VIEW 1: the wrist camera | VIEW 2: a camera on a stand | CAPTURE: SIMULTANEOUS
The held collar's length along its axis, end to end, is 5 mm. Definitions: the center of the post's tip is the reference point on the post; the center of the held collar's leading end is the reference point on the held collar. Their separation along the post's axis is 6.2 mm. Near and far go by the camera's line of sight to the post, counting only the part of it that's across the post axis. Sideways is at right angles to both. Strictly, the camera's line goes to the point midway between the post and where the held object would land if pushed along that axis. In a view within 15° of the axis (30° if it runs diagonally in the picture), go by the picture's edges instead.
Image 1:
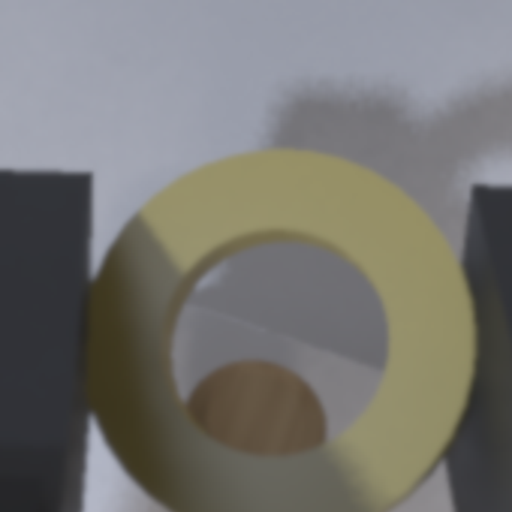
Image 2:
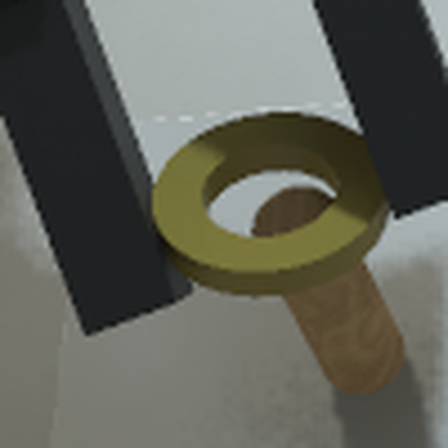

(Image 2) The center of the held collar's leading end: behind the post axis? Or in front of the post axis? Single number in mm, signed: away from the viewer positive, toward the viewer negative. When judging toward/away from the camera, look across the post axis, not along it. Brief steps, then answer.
Image 2: leading end at [273, 217], post at [291, 216]
Image 1: leading end at [282, 351], post at [255, 418]
Let g be the gap along the axis, d the offset away from image 2's camera, and s the offset to the right in image 2
s ≈ -2.1 mm
In image 2 it looks 1.0 mm out along the axis: 0.56 g + 0.83 d = 1.0
In image 1 it looks 5.4 mm out along the axis: 0.36 g - 0.9 d - 0.26 s = 5.4
Solving: g = 6.1 mm, d = -2.9 mm
=> -2.9
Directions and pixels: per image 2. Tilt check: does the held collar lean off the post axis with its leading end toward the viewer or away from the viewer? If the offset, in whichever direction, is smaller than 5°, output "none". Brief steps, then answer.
Leading end at [273, 217]
10 mm back along its center line: [264, 158]
If it were straight, that would be at [252, 177]
The difference has a component of 13.3 px away from the viewer
At about 6.57 px/mm, that's 13.3 / 6.57 = 2.0 mm
Its tail end leans asin(2.0 / 10) = 12° that way, so its leading end points toward the viewer
=> toward
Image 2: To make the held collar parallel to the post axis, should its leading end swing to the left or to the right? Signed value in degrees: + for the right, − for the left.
14
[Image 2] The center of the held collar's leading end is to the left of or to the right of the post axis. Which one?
left
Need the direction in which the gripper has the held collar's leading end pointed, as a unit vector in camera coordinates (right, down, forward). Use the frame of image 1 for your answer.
[0.20, 0.18, 0.96]
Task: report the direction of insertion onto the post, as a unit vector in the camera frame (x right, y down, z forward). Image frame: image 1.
[-0.01, 0.41, 0.91]
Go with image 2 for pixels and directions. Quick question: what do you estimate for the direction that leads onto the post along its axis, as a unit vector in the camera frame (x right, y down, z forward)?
[0.17, 0.53, 0.83]
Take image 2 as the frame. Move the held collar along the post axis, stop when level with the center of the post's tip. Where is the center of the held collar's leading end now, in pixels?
[286, 241]
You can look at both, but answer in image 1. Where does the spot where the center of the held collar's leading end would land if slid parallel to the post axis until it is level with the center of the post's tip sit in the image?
[276, 381]
